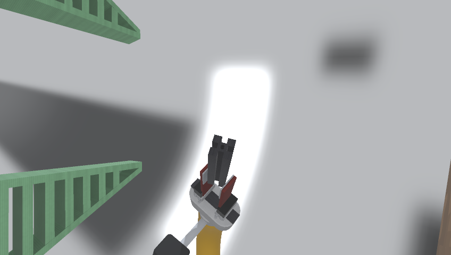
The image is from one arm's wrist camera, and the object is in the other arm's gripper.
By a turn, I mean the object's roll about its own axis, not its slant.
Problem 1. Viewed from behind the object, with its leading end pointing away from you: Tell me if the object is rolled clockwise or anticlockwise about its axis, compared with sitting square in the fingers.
clockwise

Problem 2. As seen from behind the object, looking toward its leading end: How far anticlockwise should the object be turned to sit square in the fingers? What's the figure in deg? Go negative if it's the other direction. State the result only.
26

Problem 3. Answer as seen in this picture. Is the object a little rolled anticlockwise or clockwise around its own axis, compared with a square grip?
anticlockwise
